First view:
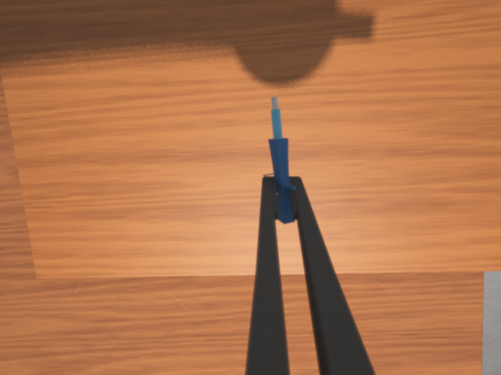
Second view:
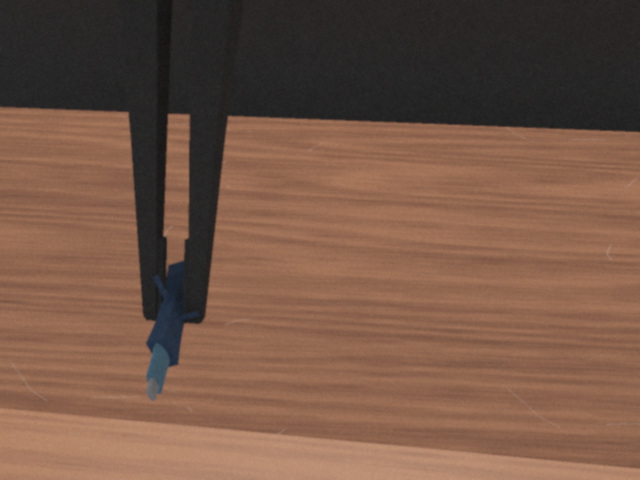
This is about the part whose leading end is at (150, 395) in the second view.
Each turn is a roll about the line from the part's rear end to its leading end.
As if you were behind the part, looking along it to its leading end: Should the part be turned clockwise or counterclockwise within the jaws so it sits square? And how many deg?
18° counterclockwise
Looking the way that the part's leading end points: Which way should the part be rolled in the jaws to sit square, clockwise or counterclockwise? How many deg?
18° counterclockwise
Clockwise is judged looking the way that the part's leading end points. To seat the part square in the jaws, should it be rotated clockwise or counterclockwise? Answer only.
counterclockwise
